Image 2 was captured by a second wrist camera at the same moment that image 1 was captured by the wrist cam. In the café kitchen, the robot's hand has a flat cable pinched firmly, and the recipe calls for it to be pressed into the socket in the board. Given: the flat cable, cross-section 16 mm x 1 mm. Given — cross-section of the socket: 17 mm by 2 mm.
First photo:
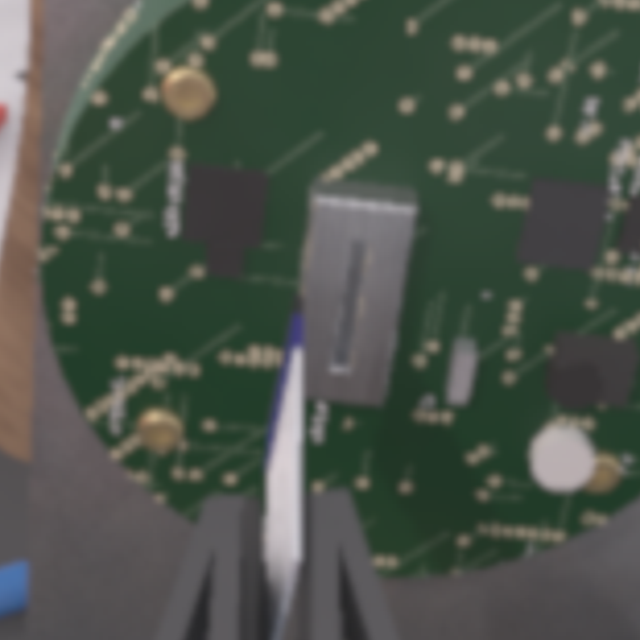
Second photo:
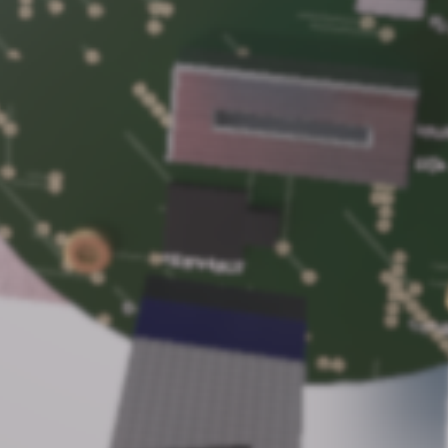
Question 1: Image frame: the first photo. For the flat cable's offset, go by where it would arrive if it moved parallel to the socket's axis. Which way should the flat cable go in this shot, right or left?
It should go right.
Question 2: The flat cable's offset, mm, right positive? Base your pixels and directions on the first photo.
-7.3 mm
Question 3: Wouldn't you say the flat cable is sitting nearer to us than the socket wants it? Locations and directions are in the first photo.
Yes
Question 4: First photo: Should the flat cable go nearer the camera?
No
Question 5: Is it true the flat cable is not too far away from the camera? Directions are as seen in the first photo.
Yes
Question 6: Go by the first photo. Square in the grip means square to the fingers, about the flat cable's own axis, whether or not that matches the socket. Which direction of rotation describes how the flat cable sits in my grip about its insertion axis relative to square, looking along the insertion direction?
Clockwise
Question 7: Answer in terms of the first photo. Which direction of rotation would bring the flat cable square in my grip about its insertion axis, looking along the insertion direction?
Counterclockwise
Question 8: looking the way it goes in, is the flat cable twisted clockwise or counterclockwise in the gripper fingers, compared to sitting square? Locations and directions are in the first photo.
clockwise
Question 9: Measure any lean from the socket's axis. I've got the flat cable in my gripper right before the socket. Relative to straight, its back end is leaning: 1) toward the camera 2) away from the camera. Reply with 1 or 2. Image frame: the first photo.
2
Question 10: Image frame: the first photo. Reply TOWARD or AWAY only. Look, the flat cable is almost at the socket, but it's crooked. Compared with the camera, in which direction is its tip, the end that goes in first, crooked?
TOWARD
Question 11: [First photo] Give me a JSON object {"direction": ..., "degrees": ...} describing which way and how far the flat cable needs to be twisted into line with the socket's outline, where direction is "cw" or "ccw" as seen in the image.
{"direction": "ccw", "degrees": 3.4}
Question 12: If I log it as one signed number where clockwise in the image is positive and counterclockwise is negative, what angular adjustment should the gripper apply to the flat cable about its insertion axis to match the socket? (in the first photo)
-3.4°
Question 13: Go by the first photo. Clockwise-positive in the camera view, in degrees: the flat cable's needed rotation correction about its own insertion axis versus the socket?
-3.4°
